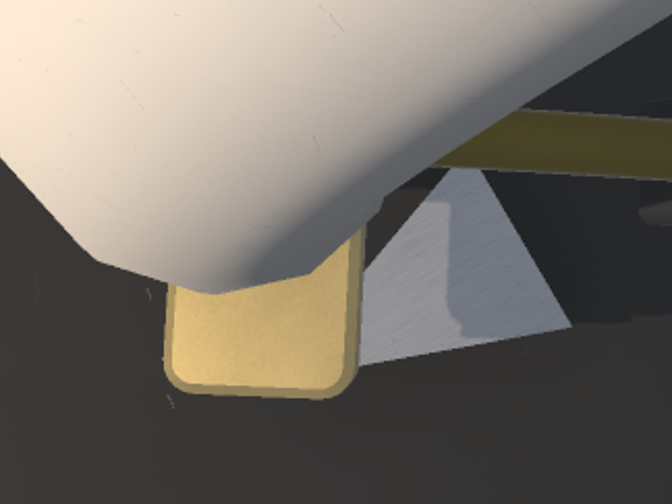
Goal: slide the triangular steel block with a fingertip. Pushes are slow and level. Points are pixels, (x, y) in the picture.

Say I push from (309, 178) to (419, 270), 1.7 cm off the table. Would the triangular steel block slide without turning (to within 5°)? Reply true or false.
true
